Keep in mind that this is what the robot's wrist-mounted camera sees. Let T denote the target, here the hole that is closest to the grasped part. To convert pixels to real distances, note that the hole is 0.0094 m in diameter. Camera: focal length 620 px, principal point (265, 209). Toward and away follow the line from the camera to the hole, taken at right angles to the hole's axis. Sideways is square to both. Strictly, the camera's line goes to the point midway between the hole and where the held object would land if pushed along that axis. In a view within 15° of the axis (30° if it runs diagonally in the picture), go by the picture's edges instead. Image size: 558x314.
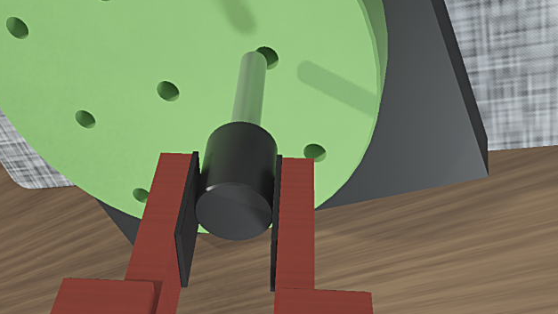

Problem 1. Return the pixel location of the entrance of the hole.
(266, 58)
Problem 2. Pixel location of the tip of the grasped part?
(253, 63)
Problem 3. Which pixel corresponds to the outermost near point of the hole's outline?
(271, 48)
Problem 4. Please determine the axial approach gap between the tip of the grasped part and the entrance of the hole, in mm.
11.4
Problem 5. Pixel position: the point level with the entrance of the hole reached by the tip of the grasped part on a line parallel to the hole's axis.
(261, 47)
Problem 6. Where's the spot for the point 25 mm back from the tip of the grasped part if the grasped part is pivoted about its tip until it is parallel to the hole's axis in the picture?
(233, 102)
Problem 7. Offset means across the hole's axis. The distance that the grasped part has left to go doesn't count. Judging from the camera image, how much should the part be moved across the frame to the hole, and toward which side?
3.1 mm toward the right
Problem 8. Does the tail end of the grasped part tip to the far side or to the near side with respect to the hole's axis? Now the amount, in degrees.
4° to the near side
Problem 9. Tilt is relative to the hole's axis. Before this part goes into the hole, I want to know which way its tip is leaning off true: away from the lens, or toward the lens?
Away from the lens
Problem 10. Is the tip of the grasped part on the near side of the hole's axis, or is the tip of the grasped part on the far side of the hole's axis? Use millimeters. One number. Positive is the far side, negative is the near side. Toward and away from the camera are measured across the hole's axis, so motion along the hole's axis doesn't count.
-3.3
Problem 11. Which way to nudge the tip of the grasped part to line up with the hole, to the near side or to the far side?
far side
